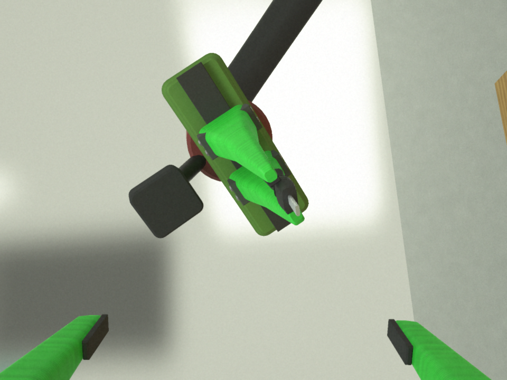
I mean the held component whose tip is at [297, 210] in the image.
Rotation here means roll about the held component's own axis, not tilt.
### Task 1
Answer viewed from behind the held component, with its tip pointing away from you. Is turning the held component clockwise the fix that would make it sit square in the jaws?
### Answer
Yes
